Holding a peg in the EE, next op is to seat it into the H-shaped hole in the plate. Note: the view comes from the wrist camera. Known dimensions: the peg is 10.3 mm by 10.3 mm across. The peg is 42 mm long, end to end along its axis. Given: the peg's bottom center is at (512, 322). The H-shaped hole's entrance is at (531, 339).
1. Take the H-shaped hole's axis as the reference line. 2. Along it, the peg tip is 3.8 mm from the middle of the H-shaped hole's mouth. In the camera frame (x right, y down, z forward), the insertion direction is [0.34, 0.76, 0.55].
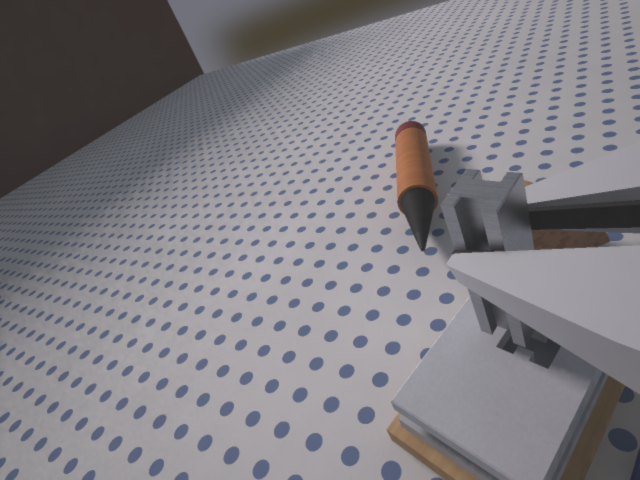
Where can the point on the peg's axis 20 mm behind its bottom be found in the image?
(499, 268)

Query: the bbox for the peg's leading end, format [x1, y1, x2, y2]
[482, 300, 542, 346]

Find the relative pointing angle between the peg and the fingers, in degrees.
74

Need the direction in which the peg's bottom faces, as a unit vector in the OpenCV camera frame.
[0.42, 0.69, 0.59]

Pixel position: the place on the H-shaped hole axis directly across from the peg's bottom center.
(531, 329)

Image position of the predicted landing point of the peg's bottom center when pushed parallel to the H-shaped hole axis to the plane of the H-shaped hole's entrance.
(513, 332)

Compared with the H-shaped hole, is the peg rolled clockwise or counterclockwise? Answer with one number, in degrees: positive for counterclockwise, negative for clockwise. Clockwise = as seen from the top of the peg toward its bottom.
+2

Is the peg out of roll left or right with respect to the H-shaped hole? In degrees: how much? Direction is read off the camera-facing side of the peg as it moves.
2° right

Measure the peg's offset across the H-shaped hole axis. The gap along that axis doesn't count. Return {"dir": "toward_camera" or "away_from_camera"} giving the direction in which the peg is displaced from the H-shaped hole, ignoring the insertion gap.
{"dir": "away_from_camera"}

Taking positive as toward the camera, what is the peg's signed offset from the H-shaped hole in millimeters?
-1.9 mm

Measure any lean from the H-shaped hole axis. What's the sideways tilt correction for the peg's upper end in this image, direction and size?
Right, 4°

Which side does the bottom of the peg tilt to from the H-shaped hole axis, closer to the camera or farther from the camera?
Farther

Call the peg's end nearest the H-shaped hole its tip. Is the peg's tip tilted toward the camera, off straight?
No.

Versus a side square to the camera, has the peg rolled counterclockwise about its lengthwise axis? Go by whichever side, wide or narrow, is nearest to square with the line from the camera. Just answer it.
No

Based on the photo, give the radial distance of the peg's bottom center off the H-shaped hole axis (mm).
4.4
